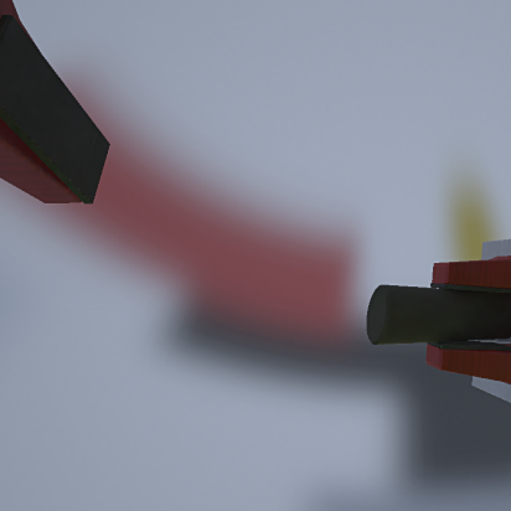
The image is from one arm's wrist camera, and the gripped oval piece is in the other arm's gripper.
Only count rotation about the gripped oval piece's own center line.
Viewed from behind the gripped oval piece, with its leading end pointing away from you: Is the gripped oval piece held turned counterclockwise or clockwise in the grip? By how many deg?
counterclockwise, 7.9°
